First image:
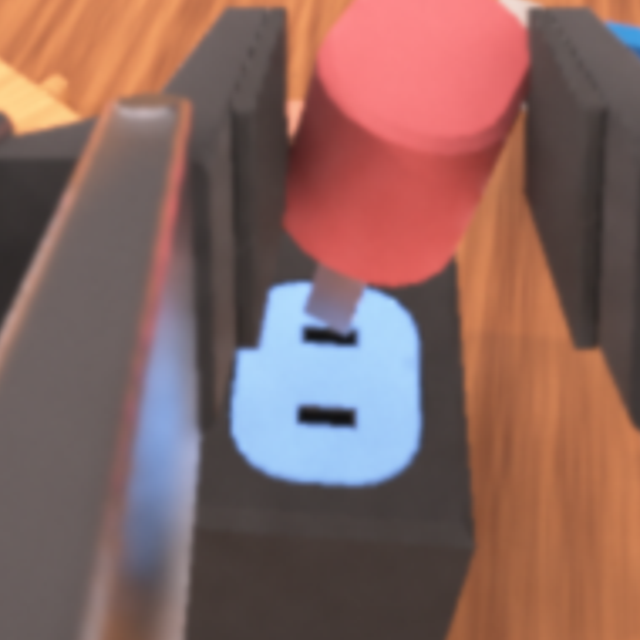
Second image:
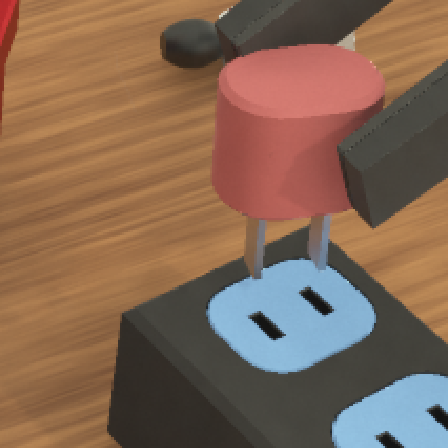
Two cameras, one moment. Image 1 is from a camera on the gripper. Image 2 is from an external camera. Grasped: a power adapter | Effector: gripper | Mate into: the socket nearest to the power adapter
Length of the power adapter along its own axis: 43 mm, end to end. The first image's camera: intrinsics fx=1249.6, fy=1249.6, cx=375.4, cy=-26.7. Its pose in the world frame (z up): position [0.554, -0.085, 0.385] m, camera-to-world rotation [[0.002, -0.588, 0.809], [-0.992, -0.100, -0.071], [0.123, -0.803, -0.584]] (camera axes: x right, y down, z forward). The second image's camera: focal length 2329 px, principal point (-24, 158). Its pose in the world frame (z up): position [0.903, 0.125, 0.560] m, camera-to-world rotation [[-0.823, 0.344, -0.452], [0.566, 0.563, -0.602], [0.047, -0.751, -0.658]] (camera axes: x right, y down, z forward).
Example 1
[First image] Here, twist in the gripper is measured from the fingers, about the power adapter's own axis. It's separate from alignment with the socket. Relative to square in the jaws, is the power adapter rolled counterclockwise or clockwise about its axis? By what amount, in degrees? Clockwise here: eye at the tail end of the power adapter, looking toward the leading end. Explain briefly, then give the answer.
Across its leading end, its midline runs from (324, 276) to (367, 298)
Square in the fingers, that would run from (322, 283) to (369, 291)
So it's rolled about 23° clockwise
Answer: 23 degrees clockwise
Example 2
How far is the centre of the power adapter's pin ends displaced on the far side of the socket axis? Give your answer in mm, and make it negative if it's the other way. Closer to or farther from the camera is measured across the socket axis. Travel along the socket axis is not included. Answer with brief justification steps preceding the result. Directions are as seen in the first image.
The first image: leading end at (346, 287), socket at (328, 374)
The second image: leading end at (284, 266), socket at (291, 313)
Let g be the gap along the axis, d the offset away from the first image's camera, and s the offset to the right in the first image
s ≈ 0.3 mm
In the first image it looks 11.1 mm out along the axis: 0.59 g + 0.8 d = 11.1
In the second image it looks 8.4 mm out along the axis: 0.72 g - 0.46 d + 0.52 s = 8.4
Solving: g = 13.8 mm, d = 3.7 mm
Answer: 3.7
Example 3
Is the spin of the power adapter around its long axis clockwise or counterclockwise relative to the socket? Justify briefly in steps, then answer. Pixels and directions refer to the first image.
Across its leading end, its midline runs from (324, 276) to (367, 298)
Matched to the socket, that would run from (322, 283) to (369, 291)
So it's rolled about 23° clockwise
Answer: Clockwise
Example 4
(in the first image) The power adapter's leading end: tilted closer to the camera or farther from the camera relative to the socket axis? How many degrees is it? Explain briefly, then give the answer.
If it were straight, the power adapter would be seen about 40° from end-on
It's seen about 40° from end-on
Its tail end leans 40 - 40 = 0°
Answer: 0 degrees
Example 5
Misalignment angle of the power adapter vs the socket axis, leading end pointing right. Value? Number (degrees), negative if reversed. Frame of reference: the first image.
-7
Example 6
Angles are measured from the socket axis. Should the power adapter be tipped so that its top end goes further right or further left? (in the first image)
left
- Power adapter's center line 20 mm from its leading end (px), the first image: (384, 185)
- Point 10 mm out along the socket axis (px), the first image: (336, 327)
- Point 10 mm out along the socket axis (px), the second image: (298, 276)
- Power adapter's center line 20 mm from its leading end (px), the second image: (292, 179)
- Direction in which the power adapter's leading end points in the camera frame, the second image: [0.00, 0.83, 0.56]
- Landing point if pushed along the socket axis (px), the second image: (275, 317)
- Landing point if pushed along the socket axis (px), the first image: (335, 353)
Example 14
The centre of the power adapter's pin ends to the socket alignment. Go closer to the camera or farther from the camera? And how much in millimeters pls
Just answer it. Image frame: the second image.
2.2 mm farther
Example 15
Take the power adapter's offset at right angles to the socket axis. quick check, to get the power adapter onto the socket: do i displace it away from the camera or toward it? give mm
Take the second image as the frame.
away from the camera, 2.2 mm
